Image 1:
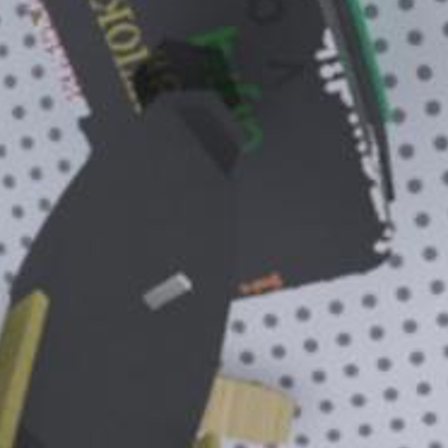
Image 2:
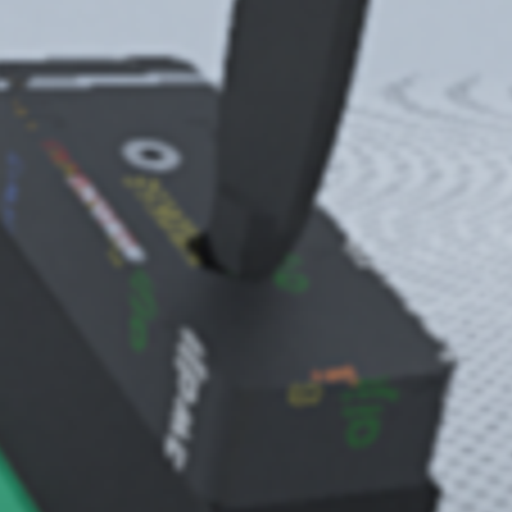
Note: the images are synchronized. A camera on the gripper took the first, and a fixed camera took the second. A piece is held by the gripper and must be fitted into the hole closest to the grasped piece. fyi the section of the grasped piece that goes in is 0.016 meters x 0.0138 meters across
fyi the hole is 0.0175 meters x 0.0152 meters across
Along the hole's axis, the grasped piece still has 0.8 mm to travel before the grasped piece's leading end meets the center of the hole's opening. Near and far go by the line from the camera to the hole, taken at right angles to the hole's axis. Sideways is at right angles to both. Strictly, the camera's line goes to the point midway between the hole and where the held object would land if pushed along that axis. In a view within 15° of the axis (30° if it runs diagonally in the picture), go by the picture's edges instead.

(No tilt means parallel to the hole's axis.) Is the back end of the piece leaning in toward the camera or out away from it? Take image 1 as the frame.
toward
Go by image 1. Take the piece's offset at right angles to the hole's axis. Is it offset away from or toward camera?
Away
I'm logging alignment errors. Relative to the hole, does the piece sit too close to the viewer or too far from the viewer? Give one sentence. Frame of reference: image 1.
It sits too far from the viewer.
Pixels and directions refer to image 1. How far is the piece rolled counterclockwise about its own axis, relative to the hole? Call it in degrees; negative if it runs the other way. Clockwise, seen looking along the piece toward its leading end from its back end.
17
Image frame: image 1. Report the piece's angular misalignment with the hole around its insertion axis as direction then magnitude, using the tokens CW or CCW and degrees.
CCW 17
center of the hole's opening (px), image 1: [184, 89]
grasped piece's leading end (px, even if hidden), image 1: [197, 121]
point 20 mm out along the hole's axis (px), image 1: [160, 145]
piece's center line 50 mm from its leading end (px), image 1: [128, 301]
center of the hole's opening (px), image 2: [233, 253]
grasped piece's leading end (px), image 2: [249, 265]
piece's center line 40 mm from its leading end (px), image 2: [294, 32]
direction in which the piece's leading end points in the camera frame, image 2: [-0.20, 0.83, 0.52]
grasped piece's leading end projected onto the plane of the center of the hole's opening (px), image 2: [248, 269]
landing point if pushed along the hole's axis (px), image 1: [197, 119]
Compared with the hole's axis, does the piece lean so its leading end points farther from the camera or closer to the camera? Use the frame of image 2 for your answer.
closer
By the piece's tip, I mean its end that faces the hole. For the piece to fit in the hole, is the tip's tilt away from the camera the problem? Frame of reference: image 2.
No
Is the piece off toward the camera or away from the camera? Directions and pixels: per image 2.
toward the camera
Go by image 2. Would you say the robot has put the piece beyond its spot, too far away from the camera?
No
